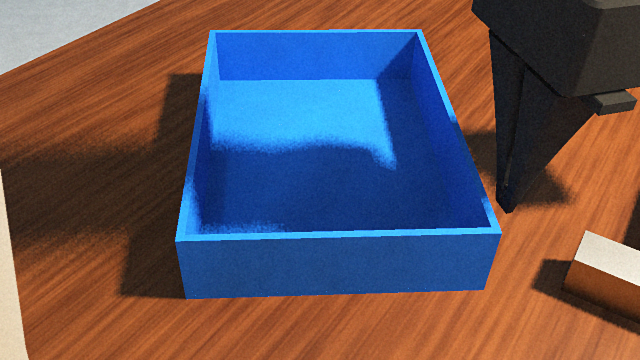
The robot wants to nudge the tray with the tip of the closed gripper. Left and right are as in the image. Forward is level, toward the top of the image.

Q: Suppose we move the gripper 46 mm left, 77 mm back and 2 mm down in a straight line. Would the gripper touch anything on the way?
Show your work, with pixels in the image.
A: Path of the gripper's tip: [503, 206] to [444, 316]
Height above the table: 8 mm to 7 mm
After 27 mm, a finger hits the tray at [479, 175].
Answer: Yes.
